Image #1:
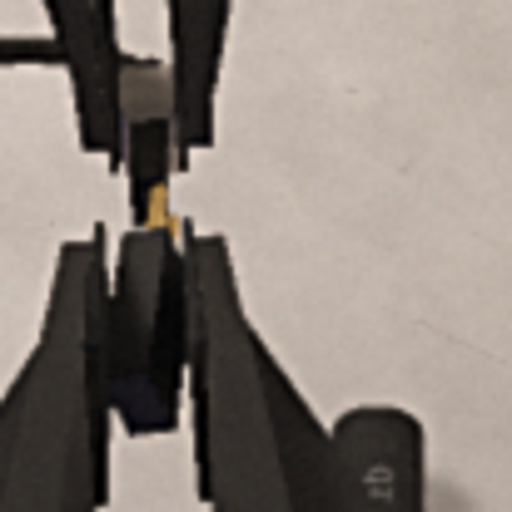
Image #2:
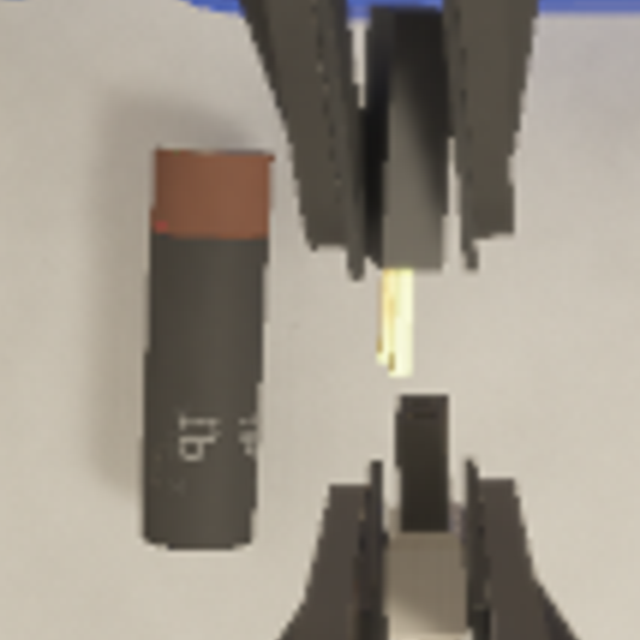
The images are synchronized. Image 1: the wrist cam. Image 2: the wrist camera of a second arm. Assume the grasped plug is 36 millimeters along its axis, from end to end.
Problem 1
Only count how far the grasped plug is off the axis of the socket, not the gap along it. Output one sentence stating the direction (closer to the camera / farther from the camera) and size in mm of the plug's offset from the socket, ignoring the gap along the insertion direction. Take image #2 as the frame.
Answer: The plug is 4.0 mm closer to the camera.

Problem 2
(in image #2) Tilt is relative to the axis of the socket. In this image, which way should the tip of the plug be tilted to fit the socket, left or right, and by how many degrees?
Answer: Right, 5 degrees

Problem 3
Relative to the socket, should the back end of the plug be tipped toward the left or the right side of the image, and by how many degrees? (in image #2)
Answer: Toward the left side, 5 degrees

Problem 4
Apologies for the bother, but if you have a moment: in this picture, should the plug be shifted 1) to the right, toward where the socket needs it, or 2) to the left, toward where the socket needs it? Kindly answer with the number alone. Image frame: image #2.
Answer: 1
